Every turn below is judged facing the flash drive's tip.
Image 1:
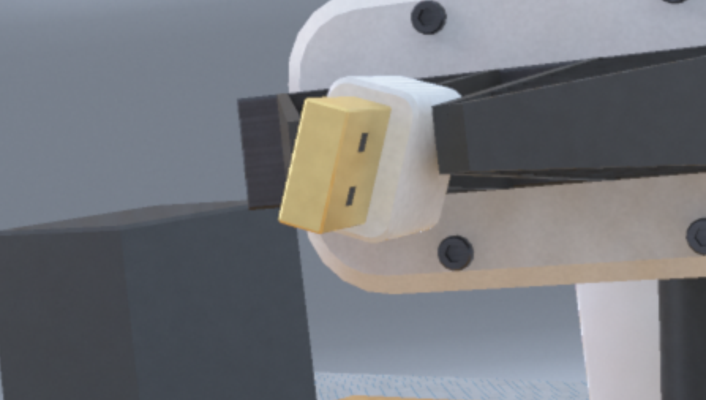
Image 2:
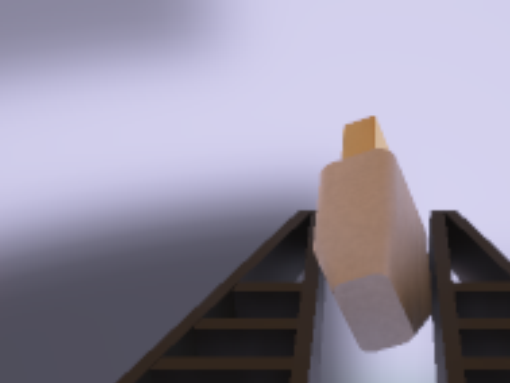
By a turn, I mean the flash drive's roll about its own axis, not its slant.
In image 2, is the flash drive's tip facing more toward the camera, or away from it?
Away
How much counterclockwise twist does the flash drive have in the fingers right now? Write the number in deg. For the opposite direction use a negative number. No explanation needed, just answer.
-20
